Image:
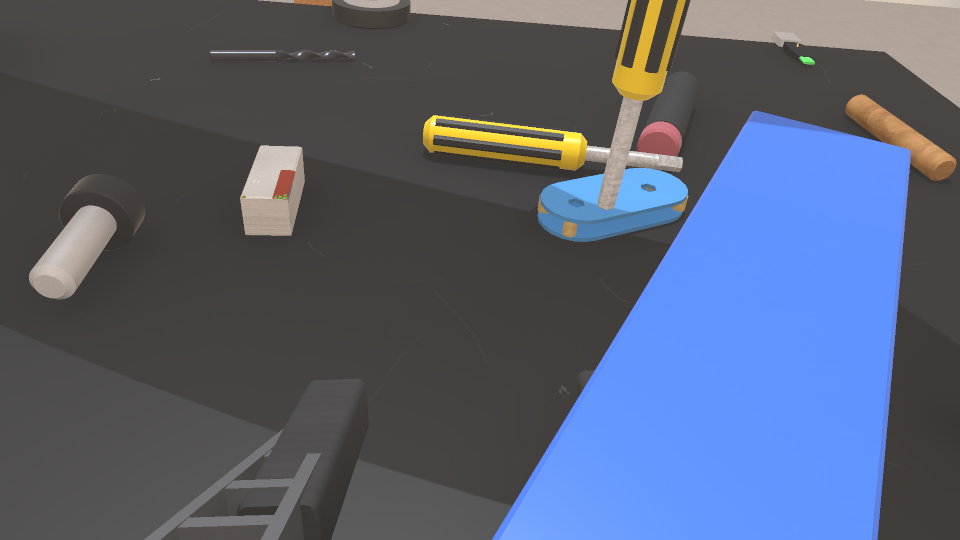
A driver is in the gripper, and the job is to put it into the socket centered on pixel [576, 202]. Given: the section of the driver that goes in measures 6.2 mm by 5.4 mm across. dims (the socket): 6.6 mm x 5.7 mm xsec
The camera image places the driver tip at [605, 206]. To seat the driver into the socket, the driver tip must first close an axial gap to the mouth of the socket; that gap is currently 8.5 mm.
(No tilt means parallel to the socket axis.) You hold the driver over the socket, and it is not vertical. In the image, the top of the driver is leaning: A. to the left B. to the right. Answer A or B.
B

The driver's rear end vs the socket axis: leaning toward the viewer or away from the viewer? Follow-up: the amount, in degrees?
away, 2°

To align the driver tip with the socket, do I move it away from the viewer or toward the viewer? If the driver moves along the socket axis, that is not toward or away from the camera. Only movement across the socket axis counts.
away

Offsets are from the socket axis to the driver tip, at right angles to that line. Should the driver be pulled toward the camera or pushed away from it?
pushed
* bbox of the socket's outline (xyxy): [568, 198, 584, 207]
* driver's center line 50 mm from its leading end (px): [642, 63]
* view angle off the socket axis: 61°
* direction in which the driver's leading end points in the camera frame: [-0.13, 0.82, 0.56]
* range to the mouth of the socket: 26.3 cm
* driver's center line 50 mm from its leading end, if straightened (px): [635, 63]
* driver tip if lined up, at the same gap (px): [579, 182]
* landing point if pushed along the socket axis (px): [600, 227]
